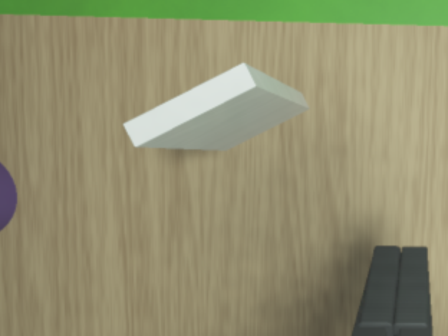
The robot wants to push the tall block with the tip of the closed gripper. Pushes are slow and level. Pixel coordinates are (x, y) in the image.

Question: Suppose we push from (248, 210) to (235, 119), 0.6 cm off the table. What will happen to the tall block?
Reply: It slides, and turns clockwise by about 35° (seen from above).
